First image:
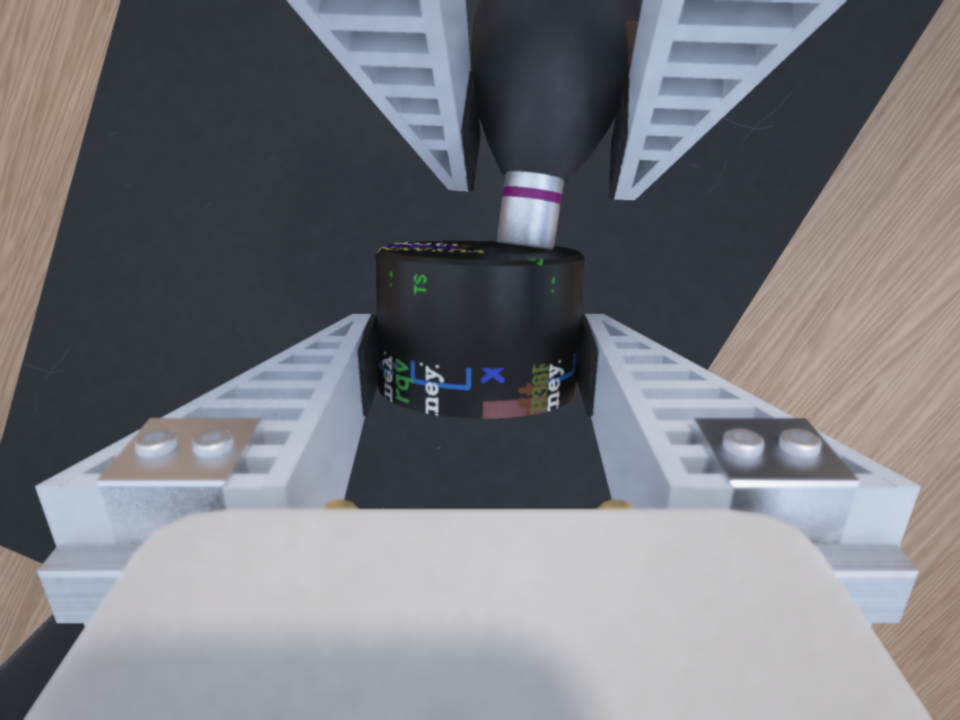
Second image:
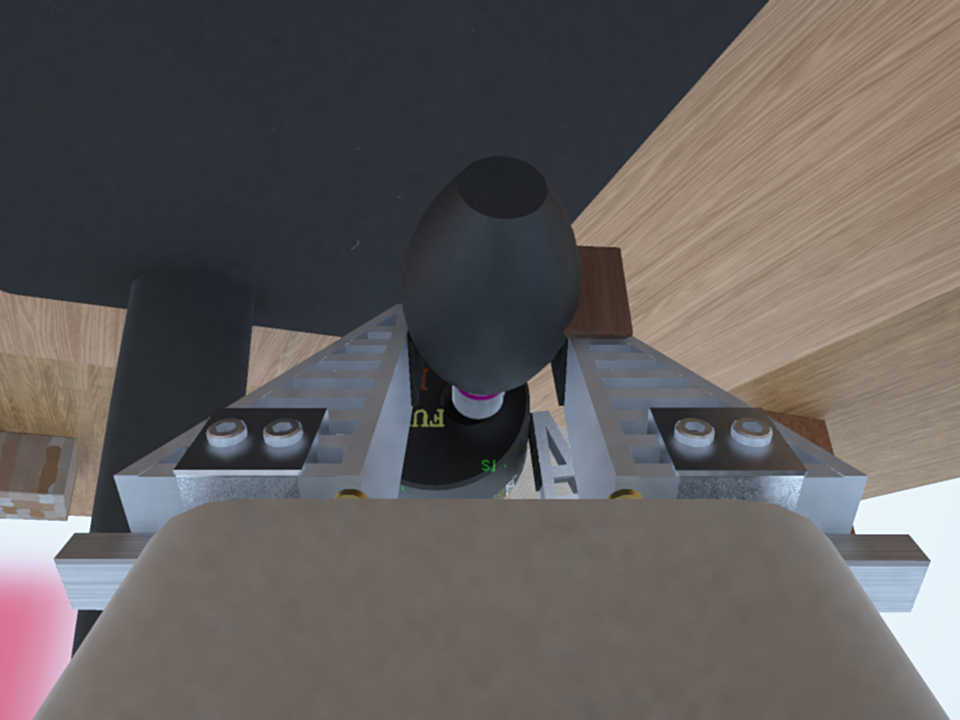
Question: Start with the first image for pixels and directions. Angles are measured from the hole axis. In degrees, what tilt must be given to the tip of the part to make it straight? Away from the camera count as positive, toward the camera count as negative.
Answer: +6°
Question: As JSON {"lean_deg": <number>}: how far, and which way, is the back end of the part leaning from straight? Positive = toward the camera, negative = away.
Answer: {"lean_deg": -6}
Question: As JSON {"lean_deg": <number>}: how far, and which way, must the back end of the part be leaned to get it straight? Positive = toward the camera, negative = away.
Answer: {"lean_deg": 6}
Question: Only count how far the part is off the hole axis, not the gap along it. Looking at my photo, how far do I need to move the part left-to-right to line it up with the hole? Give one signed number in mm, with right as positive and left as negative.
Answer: -2.3 mm
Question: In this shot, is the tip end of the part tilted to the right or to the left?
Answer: It's tilted to the left.
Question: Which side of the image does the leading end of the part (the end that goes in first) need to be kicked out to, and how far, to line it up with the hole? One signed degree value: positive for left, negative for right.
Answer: -6°
